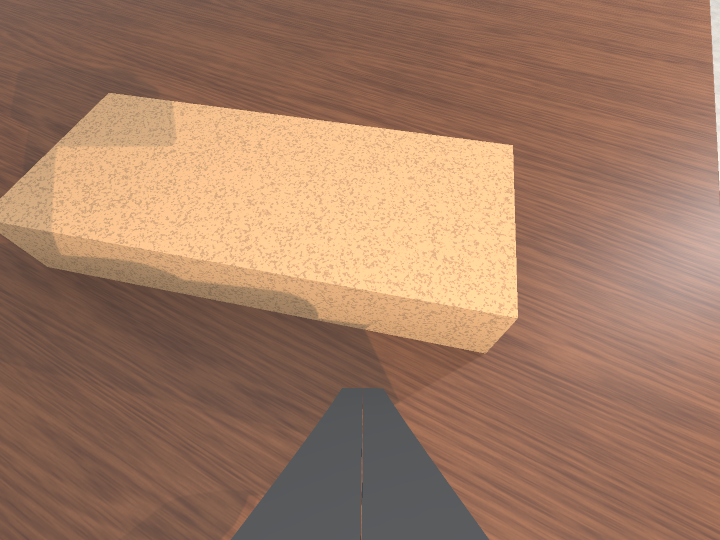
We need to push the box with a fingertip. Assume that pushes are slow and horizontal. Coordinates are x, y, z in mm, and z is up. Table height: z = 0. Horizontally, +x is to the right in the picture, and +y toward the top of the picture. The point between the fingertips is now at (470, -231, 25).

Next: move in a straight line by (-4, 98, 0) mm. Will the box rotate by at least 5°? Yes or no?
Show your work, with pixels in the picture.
The push goes from (362, 399) to (353, 173).
In the picture, it goes mostly up.
The center of mass is at (274, 207). Projected to the push's height, it's at (270, 194).
The push's line passes right of the center of mass.
Pushing up, right of the center of mass, turns it counterclockwise.
Answer: Yes
